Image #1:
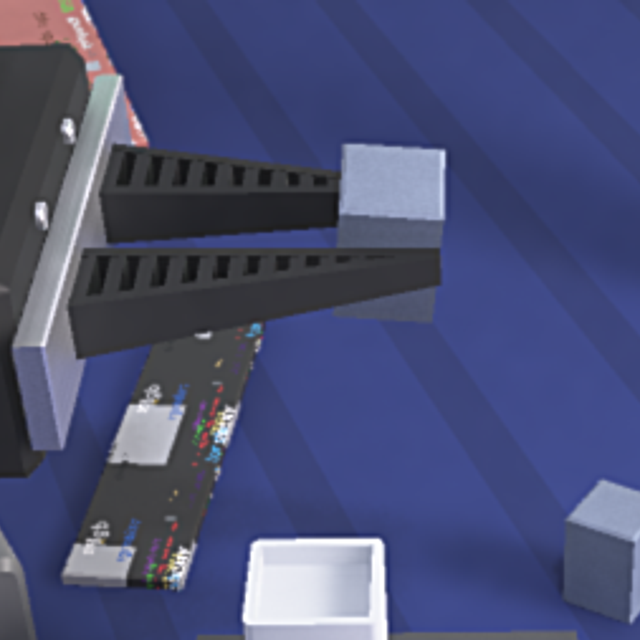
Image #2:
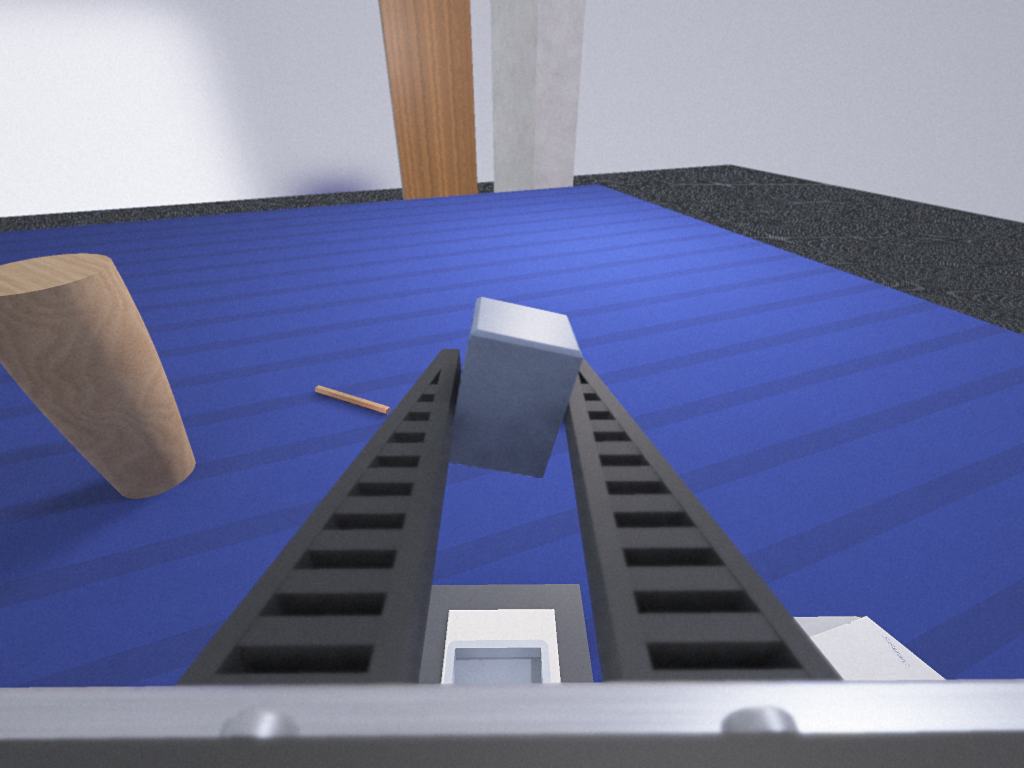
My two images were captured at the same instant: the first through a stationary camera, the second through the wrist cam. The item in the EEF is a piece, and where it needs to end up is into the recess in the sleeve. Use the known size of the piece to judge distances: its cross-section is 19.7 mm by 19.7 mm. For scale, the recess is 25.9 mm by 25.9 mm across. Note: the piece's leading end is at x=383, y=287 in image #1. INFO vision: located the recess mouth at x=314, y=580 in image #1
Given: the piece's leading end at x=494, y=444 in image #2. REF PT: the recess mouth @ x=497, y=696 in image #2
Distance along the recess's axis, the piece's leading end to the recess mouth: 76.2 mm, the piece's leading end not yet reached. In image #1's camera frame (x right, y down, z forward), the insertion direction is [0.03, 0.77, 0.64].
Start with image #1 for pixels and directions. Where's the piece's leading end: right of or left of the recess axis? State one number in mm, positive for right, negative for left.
18.5
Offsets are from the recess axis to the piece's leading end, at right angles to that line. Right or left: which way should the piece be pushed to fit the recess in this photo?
It should be pushed to the left.
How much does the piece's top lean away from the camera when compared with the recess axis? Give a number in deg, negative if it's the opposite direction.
-14
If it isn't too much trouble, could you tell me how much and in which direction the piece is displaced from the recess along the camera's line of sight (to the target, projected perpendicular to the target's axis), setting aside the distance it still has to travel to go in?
1.8 mm toward the camera
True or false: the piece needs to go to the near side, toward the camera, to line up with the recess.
False
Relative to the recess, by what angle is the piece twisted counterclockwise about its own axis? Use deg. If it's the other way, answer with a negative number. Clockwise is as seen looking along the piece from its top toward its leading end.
0
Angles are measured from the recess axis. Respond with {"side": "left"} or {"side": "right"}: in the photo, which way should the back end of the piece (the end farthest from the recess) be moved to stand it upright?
{"side": "left"}
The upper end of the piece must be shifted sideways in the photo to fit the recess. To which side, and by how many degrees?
Left, 5°
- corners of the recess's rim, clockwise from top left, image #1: x=261, y=545, x=372, y=544, x=369, y=616, x=253, y=618
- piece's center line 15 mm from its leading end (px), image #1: x=388, y=232
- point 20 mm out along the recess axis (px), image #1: x=308, y=510
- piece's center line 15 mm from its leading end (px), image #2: x=509, y=384
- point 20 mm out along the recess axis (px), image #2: x=495, y=661
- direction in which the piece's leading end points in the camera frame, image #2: [-0.23, 0.86, 0.46]
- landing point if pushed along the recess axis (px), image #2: x=499, y=629
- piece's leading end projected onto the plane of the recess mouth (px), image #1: x=396, y=580
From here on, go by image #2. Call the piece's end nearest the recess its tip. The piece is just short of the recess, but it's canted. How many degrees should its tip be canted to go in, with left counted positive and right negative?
-13°
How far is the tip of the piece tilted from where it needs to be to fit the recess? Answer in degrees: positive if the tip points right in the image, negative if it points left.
-13°
